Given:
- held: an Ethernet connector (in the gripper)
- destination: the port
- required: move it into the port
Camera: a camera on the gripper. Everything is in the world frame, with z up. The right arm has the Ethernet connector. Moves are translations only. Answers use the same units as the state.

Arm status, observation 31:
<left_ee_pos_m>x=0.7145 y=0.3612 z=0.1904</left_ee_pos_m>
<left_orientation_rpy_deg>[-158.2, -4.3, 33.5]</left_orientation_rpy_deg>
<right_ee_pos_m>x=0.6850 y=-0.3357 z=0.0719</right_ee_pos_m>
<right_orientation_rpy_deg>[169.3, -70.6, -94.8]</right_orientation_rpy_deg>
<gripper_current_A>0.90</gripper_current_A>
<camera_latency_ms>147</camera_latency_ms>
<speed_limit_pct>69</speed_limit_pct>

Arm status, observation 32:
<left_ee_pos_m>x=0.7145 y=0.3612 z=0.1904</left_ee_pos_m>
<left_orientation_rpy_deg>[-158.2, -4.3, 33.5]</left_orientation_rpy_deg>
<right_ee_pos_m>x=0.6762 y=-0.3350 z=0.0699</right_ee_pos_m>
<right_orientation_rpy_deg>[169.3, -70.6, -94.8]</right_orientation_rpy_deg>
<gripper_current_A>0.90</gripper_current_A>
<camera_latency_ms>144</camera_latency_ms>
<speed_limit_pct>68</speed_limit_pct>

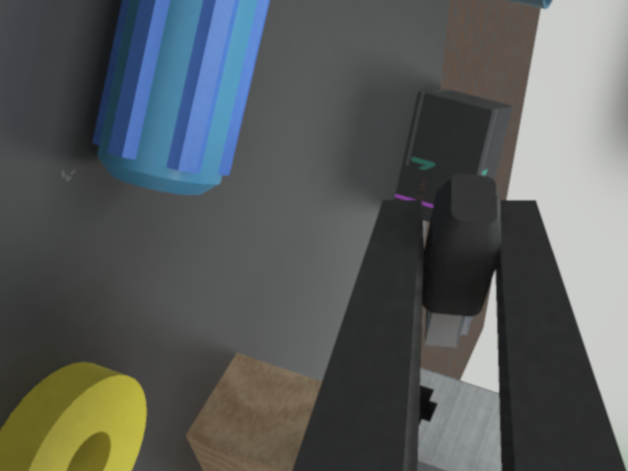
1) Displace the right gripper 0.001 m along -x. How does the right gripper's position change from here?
x=-0.0010 y=0.0000 z=0.0000
